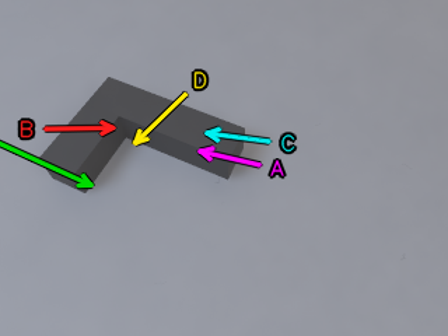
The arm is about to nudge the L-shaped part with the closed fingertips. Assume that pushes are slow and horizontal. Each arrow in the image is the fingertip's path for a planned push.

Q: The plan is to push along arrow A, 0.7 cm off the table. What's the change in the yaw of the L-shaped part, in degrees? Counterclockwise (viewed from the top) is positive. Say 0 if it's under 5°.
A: 0
